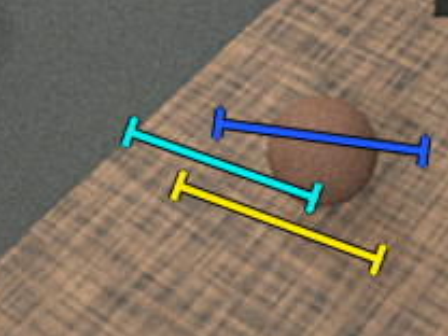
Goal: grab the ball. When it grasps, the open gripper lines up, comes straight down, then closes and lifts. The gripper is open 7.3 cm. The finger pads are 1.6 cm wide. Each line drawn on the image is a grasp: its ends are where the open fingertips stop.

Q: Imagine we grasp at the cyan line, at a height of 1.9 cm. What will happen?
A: A finger hits the ball on the way in.
